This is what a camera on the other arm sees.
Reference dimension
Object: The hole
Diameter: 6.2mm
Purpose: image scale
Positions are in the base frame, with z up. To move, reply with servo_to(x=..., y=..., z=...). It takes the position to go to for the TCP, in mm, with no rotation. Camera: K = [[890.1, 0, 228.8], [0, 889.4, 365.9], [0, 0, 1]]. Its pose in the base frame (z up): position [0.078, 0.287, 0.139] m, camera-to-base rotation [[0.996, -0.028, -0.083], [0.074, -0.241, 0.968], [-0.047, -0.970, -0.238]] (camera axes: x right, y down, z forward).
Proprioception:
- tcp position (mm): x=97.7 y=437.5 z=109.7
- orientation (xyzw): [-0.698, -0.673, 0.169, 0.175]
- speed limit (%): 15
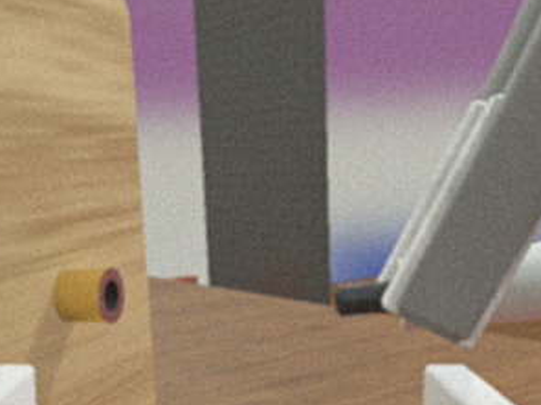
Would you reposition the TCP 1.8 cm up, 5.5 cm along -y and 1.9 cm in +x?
servo_to(x=116.7, y=382.5, z=127.7)
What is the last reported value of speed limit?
15%
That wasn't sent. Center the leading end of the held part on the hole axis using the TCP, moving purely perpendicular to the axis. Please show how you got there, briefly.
Now at x=97.7 y=437.5 z=109.7
Move by x=0.2 y=0.8 z=0.4
x: 97.7 + 0.2 = 97.9
y: 437.5 + 0.8 = 438.3
z: 109.7 + 0.4 = 110.1
So: servo_to(x=97.9, y=438.3, z=110.1)
